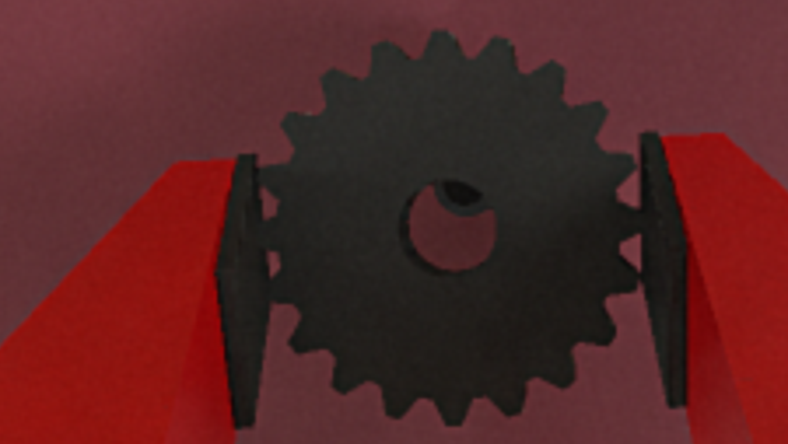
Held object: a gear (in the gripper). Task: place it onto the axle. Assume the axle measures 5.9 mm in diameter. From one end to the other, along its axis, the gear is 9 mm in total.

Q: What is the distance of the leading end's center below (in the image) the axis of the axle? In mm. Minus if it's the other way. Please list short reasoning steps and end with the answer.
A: Leading end at (455, 223), axle at (464, 184)
Gap along the axis ≈ 6.3 mm
Pushed straight on, it lands at (466, 218)
Its miss has a component of 34.9 px toward the bottom of the picture
Scale that way ≈ 11.45 px/mm
Offset = 34.9 / 11.45 = 3.0 mm
Answer: 3.0
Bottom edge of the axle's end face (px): (464, 205)
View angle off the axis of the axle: 9°
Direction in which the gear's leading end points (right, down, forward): [0.10, -0.02, 1.00]
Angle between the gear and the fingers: 26°
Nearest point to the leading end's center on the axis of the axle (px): (453, 187)
